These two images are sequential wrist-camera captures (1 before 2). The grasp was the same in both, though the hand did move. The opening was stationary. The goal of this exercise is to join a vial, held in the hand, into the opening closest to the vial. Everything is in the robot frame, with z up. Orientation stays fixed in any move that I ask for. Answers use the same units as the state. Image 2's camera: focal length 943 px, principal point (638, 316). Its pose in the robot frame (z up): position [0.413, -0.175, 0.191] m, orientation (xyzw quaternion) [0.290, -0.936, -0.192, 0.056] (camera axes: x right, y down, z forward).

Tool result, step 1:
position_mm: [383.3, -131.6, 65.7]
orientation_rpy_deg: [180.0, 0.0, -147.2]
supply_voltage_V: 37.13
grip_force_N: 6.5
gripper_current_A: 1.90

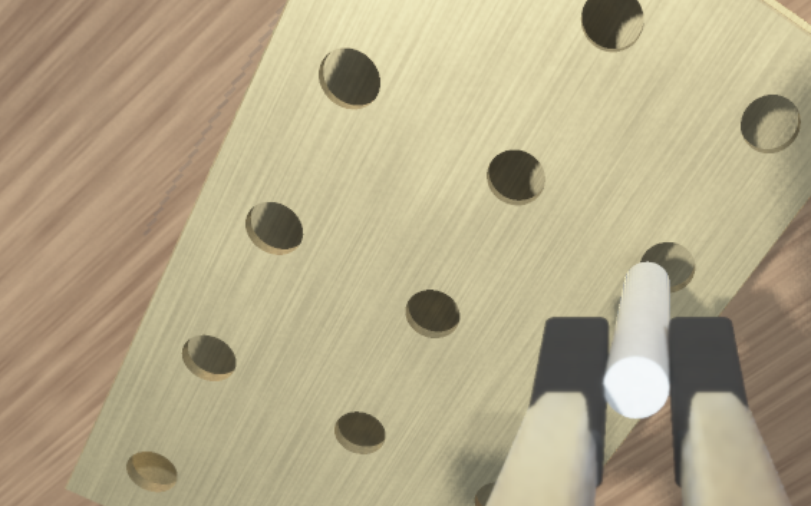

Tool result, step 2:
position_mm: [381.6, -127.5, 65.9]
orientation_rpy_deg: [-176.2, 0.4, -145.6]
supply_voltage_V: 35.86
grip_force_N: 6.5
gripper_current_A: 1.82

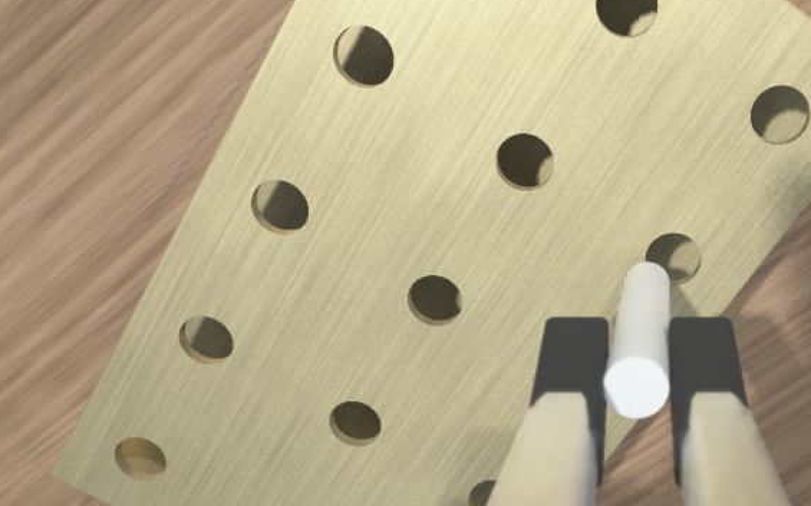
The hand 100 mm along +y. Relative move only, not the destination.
[0.0, 100.0, 0.0]
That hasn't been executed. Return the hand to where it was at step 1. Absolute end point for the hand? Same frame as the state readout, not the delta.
[383.3, -131.6, 65.7]
